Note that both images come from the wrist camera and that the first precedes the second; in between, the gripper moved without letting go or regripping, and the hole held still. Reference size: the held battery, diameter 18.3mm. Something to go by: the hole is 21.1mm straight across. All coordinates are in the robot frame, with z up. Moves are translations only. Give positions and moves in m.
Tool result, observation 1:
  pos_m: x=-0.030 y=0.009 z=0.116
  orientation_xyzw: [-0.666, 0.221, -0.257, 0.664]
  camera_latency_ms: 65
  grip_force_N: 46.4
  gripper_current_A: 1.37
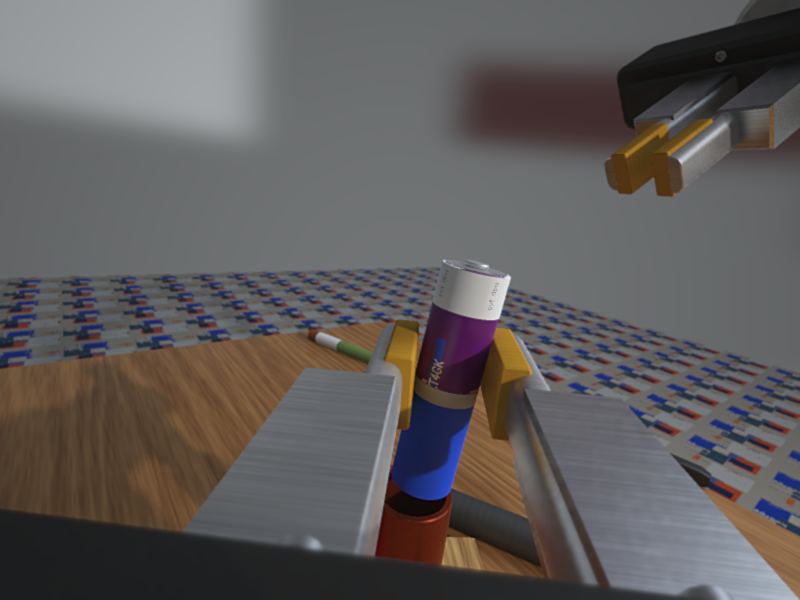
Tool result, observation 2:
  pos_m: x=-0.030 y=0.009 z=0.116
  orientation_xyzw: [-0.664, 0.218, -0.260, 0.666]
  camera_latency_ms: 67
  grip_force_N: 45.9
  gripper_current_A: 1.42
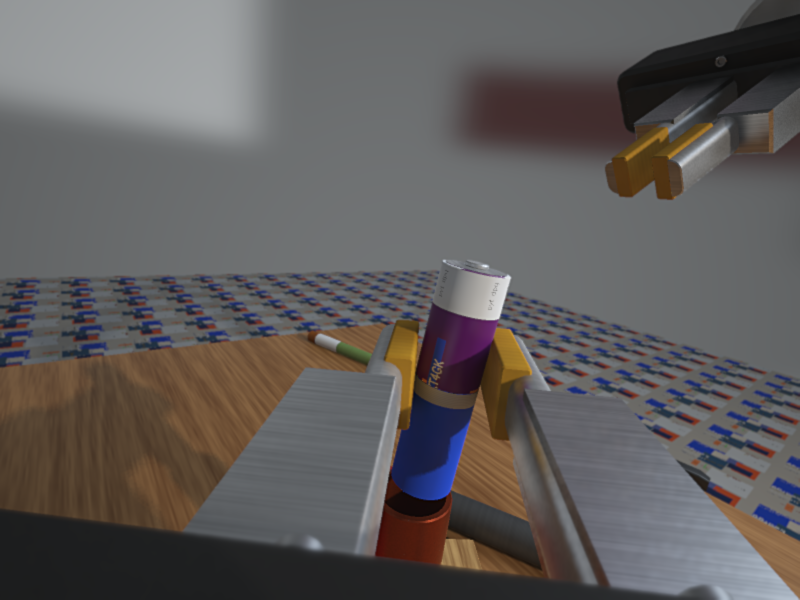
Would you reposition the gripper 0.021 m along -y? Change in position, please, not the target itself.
x=0.000 y=-0.021 z=0.000
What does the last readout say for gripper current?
1.42 A
